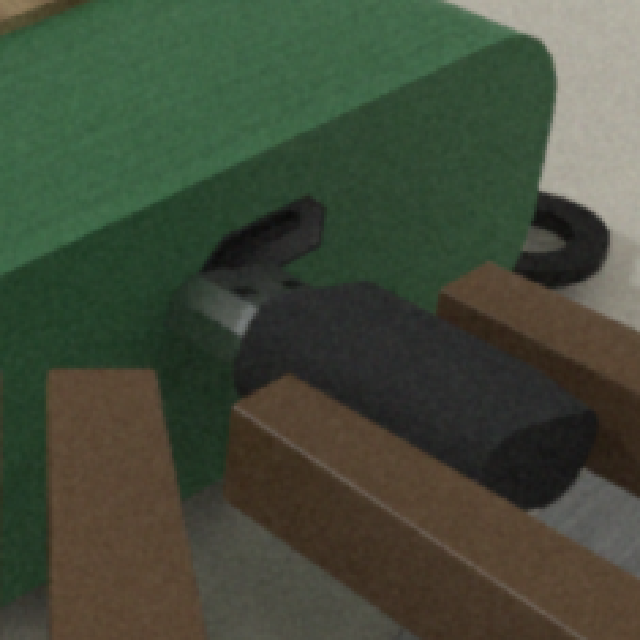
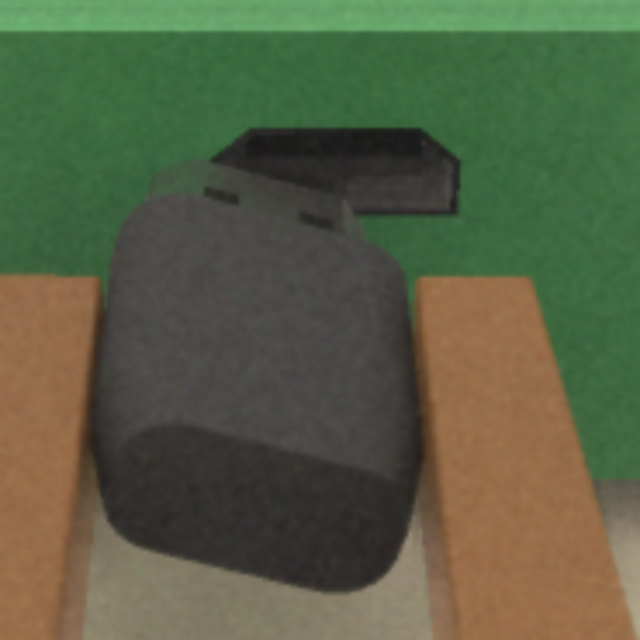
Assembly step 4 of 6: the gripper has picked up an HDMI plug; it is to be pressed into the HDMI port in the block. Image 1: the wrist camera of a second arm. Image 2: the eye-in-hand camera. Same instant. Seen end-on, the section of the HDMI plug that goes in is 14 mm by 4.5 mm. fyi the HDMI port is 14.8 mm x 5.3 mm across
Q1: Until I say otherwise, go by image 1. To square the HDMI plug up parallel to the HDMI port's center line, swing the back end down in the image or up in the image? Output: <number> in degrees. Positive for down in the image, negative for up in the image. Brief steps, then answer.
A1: Tip at [223, 290]
30 mm back along its center line: [512, 454]
If it were straight, that would be at [512, 454]
The difference has a component of 0.0 px up in the image
At about 13.39 px/mm, that's 0.0 / 13.39 = 0.0 mm
Its back end leans asin(0.0 / 30) = 0° that way
Answer: 0

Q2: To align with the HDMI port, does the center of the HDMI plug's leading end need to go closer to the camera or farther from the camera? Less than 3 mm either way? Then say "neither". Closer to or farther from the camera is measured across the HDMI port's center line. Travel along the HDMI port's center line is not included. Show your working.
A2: Image 1: tip at [223, 290], HDMI port at [263, 247]
Image 2: tip at [258, 205], HDMI port at [334, 172]
Let g be the gap along the axis, d the offset away from image 1's camera, and s the offset downward in image 1
s ≈ 4.8 mm
In image 1 it looks -1.1 mm out along the axis: 0.84 g + 0.55 d - 0.01 s = -1.1
In image 2 it looks -4.9 mm across the axis (right is positive): 0.73 d - 0.69 s = -4.9
Solving: g = 0.2 mm, d = -2.2 mm
Answer: neither

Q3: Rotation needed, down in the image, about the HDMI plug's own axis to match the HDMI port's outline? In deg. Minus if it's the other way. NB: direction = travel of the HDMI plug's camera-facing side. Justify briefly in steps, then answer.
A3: Across its tip, its midline runs from [215, 315] to [230, 266]
Matched to the HDMI port, that would run from [221, 313] to [225, 268]
So it's rolled about 17° up in the image
Answer: 17

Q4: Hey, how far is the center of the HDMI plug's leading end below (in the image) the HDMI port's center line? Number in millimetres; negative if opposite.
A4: 4.8
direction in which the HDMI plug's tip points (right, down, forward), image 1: [-0.65, -0.47, 0.60]
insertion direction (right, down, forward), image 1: [-0.65, -0.47, 0.60]
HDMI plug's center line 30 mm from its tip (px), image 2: [257, 486]
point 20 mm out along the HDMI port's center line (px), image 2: [344, 343]
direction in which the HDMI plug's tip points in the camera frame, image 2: [0.03, -0.56, 0.83]
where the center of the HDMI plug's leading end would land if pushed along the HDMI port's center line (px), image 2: [258, 204]
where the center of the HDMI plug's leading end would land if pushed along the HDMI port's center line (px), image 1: [221, 290]
